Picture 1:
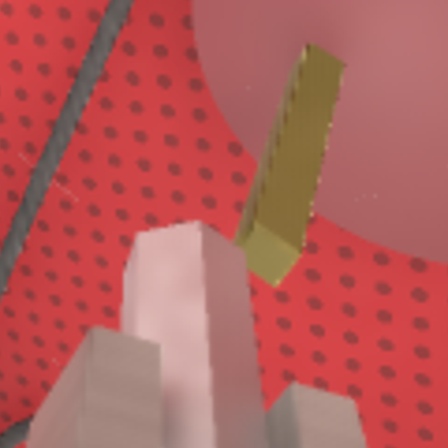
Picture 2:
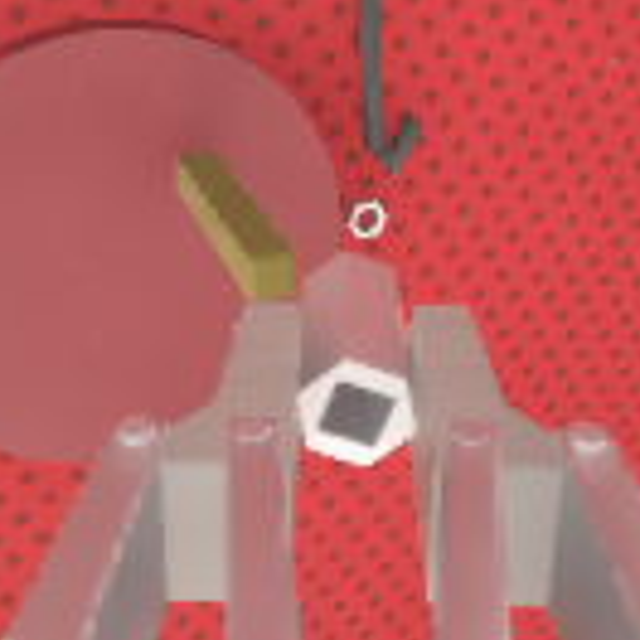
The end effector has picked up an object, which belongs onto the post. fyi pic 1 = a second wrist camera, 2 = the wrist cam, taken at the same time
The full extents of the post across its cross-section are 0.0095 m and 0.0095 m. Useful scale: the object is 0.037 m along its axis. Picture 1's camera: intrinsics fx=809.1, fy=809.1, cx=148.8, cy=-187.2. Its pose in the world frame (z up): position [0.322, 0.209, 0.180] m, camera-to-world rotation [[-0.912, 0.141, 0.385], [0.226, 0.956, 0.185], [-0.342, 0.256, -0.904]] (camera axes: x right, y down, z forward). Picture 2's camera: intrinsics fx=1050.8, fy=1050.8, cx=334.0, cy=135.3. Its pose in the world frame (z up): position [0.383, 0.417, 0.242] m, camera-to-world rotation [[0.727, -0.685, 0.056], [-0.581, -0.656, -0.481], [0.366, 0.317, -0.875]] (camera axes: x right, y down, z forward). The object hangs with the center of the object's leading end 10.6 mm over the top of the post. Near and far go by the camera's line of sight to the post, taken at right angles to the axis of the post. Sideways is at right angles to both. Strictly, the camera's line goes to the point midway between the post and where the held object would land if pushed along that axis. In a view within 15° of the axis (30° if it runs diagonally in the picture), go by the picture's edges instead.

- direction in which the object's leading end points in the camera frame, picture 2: [0.00, -0.35, 0.94]
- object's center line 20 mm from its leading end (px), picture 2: [354, 354]
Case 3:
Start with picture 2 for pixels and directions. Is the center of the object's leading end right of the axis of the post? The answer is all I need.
yes
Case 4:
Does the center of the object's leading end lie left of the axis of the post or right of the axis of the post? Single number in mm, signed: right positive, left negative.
9.7
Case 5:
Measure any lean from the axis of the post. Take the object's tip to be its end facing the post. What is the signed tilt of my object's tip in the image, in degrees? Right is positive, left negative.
18°
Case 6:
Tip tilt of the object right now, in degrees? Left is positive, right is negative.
-18°
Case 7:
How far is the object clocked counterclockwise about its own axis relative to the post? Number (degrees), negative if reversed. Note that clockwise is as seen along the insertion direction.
-20
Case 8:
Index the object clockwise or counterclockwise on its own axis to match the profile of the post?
counterclockwise
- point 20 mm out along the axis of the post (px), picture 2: [310, 328]
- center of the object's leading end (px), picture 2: [353, 295]
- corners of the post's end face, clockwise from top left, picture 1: [253, 229], [295, 257], [272, 287], [231, 258]
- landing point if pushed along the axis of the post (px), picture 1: [202, 213]
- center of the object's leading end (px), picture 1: [183, 261]
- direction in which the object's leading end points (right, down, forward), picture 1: [0.00, -0.41, 0.91]
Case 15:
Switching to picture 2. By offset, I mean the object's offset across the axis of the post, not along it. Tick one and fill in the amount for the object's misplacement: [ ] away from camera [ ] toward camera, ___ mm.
Away from camera, 7.1 mm
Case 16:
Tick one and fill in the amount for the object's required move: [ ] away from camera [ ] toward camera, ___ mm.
Toward camera, 7.1 mm
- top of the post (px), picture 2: [274, 278]
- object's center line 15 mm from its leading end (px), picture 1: [187, 359]
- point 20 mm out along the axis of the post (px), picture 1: [233, 363]
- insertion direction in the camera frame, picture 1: [0.34, -0.26, 0.90]
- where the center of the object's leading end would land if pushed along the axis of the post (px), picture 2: [332, 271]
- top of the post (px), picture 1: [263, 258]
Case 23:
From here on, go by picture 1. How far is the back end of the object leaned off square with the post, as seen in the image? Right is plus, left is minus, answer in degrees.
21°
